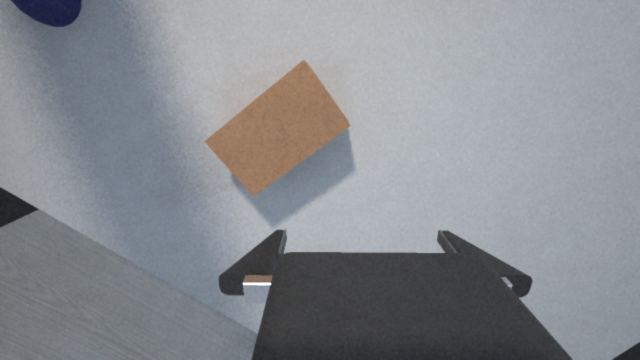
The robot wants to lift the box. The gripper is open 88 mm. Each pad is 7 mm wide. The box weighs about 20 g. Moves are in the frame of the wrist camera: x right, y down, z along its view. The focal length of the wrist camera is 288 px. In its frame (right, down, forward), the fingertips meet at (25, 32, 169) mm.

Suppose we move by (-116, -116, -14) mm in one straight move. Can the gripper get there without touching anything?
No
